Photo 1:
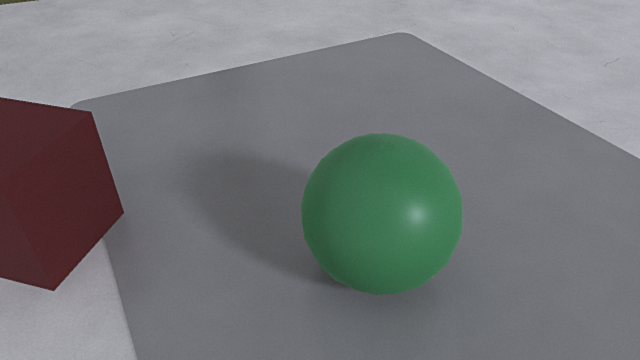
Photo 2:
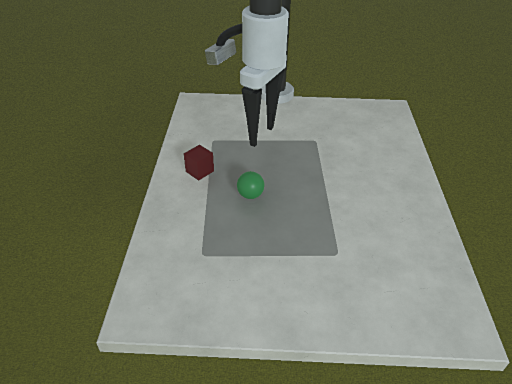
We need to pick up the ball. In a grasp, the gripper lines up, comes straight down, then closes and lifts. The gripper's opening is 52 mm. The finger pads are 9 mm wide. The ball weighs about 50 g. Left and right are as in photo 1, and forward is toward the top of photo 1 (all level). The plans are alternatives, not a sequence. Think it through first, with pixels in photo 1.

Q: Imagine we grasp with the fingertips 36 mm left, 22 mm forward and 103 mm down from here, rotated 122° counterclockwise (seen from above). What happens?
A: Open fingertips: (272, 151) and (399, 112)
Their height above the table: 47 mm
Way in: clear.
Between the pads: nothing. They close 2 mm to the side of it.
Answer: The fingers miss it, and close on air.

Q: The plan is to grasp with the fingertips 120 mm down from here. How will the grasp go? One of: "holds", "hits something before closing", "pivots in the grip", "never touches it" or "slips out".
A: Open fingertips: (461, 267) and (436, 164)
Their height above the table: 29 mm
Way in: clear.
The fingers overlap it by 18 mm from their tips.
They meet a corner or a slope.
That's too steep for friction to hold.
Answer: slips out
